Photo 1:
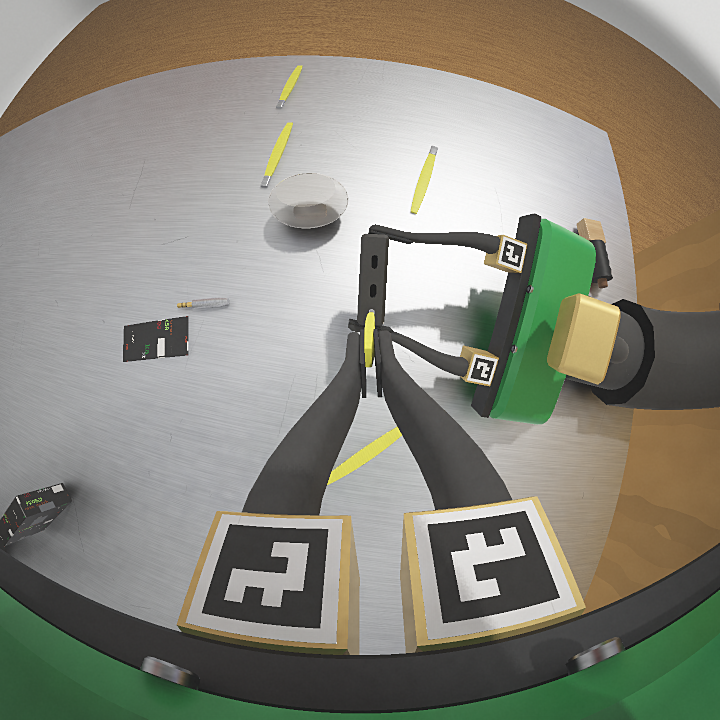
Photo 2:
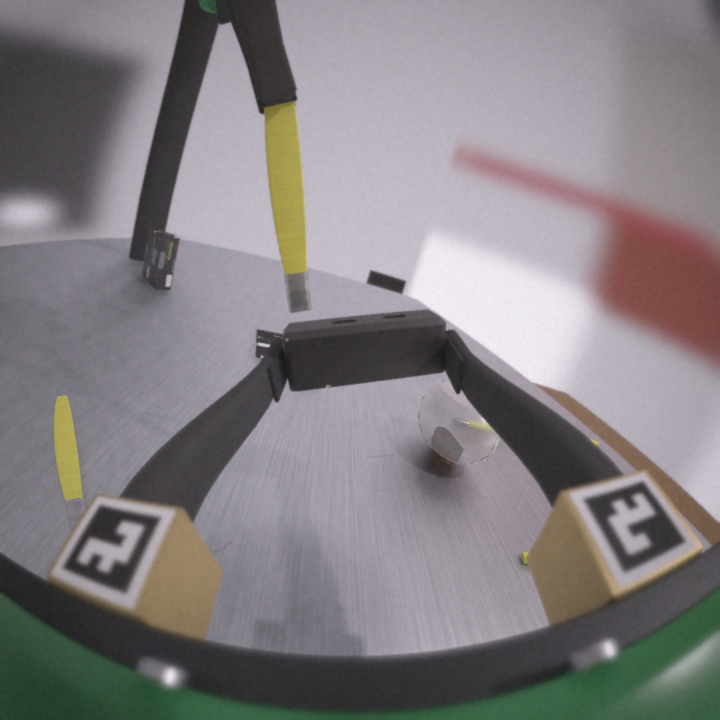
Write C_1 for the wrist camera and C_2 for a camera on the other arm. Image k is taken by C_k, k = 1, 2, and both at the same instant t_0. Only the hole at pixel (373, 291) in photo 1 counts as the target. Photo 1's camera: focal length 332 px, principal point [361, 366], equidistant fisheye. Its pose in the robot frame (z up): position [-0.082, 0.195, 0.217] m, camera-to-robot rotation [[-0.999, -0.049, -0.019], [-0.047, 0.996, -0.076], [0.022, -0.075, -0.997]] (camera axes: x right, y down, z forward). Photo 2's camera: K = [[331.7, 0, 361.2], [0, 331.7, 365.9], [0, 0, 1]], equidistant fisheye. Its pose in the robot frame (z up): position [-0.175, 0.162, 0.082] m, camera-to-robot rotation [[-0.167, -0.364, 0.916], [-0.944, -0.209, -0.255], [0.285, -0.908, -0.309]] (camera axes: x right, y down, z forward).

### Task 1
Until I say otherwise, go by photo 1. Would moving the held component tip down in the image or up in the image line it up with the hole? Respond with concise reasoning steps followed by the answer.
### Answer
Tip at [371, 315], hole at [373, 291]
Gap along the axis ≈ 4.2 mm
Pushed straight in, it lands at [371, 314]
Its miss has a component of 23.3 px down in the image
Scale that way ≈ 2.06 px/mm
Offset = 23.3 / 2.06 = 11.3 mm
Answer: Up
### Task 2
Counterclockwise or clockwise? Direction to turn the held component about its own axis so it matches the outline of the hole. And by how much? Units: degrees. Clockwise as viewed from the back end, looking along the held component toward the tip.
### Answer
6° clockwise
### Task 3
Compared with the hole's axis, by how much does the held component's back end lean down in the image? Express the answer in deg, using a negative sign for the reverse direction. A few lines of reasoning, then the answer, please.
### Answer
Tip at [371, 315]
50 mm back along its center line: [370, 338]
If it were straight, that would be at [377, 334]
The difference has a component of 3.7 px down in the image
At about 3.03 px/mm, that's 3.7 / 3.03 = 1.2 mm
Its back end leans asin(1.2 / 50) = 1° that way, so its tip points up in the image
Answer: 1
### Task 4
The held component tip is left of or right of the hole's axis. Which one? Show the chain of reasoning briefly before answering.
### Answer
Tip at [371, 315], hole at [373, 291]
Gap along the axis ≈ 4.2 mm
Pushed straight in, it lands at [371, 314]
Its miss has a component of 1.6 px left
Scale that way ≈ 2.08 px/mm
Offset = 1.6 / 2.08 = 0.8 mm
Answer: Left
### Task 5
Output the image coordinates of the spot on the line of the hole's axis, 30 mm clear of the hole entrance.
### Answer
[376, 294]
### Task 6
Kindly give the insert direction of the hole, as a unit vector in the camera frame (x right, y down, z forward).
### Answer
[-0.01, -0.27, 0.96]
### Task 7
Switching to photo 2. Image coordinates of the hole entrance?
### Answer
[344, 321]
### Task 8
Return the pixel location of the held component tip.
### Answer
[300, 310]
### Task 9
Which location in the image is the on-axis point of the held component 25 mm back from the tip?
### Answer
[289, 217]
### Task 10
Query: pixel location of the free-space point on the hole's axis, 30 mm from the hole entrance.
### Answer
[335, 209]
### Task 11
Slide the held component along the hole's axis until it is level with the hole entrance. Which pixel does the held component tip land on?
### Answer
[302, 326]
